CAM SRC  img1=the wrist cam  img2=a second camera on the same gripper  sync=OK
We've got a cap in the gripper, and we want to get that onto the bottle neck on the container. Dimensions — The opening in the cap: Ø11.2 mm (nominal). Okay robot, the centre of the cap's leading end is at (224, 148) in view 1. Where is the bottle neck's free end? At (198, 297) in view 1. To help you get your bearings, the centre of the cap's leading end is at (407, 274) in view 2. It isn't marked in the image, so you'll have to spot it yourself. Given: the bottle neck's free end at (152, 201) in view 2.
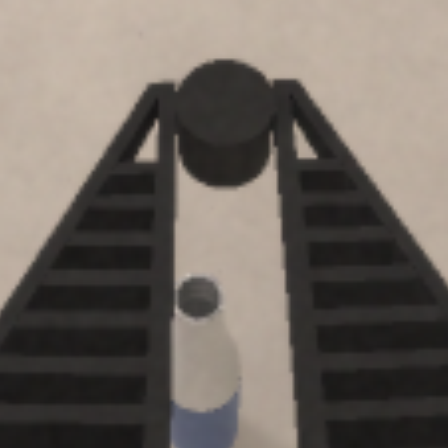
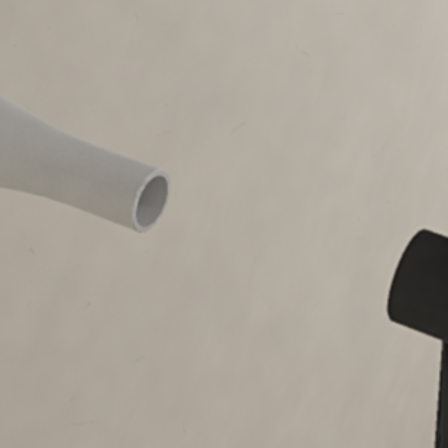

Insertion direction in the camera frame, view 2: [-0.91, -0.31, 0.29]
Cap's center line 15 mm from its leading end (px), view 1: (225, 102)
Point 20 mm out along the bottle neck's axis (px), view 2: (264, 243)
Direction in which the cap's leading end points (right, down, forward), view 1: [0.03, 0.58, 0.81]
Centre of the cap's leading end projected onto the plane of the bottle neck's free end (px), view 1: (223, 242)
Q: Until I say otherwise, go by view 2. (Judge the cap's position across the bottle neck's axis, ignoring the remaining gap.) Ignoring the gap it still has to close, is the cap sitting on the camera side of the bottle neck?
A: No
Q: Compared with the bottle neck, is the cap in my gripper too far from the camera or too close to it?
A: It's too far from the camera.
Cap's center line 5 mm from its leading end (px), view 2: (436, 285)
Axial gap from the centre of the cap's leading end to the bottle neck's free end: 39.3 mm
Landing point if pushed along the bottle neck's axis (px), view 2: (192, 195)
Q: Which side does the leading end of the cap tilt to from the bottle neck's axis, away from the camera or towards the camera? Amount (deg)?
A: 0°
